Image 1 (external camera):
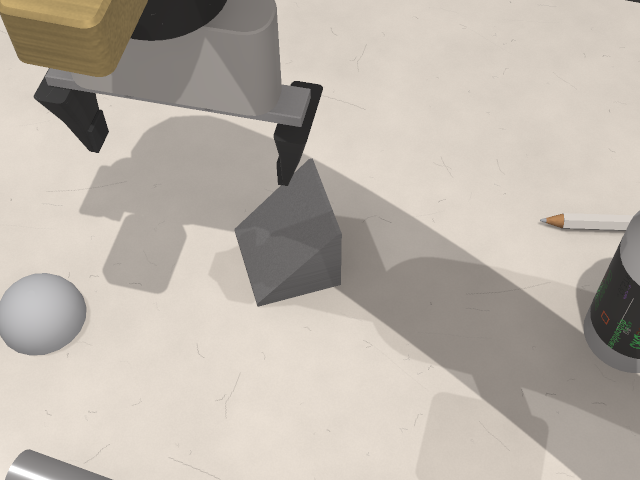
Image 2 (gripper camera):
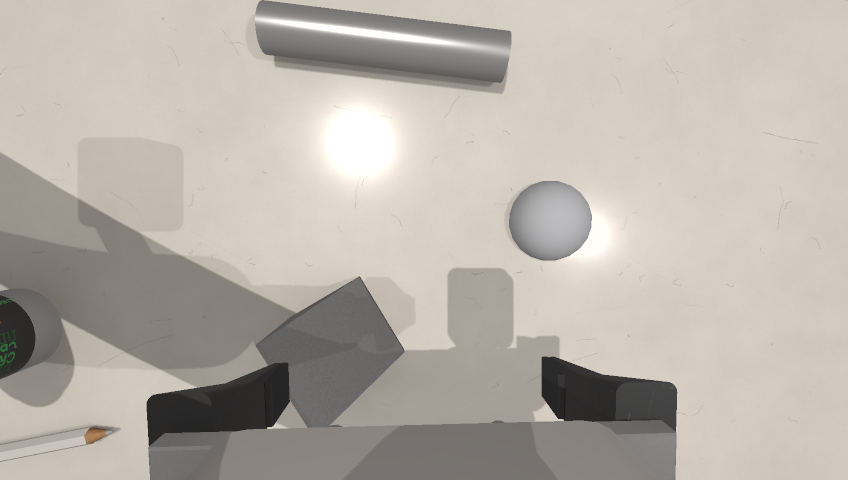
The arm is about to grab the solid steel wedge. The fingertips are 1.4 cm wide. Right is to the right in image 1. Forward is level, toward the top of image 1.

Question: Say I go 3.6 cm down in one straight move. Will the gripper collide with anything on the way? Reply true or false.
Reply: false
